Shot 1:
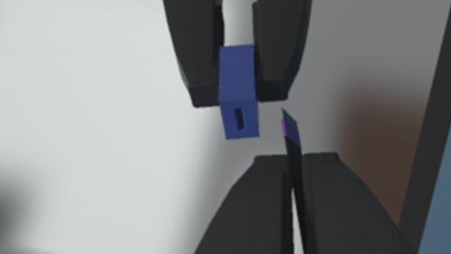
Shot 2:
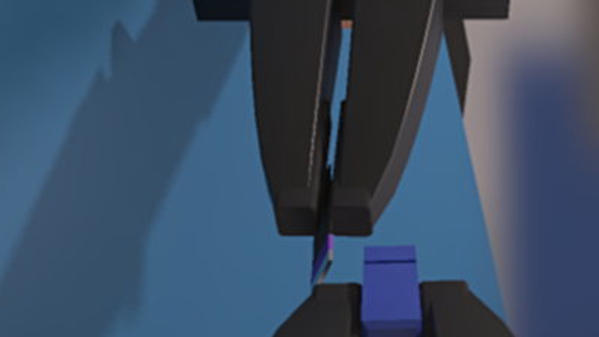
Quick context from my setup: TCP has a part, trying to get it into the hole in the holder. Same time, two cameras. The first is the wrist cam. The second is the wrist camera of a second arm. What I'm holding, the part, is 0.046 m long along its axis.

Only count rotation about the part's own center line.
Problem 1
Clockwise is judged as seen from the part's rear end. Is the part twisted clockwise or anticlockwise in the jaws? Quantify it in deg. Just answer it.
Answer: anticlockwise, 26°
